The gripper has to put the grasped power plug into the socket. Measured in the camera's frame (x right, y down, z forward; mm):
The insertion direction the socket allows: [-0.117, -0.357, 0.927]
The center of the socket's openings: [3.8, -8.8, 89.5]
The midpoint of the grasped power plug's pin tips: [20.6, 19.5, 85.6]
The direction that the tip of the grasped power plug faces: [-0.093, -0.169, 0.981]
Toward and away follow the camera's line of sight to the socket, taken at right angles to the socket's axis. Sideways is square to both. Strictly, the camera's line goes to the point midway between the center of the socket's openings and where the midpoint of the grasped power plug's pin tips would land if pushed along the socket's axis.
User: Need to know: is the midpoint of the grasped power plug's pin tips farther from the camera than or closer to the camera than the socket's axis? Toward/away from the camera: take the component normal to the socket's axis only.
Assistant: Farther

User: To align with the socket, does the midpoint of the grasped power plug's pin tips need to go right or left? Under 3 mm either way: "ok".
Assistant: ok

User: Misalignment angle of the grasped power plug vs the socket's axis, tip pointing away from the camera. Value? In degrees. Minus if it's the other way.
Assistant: 10
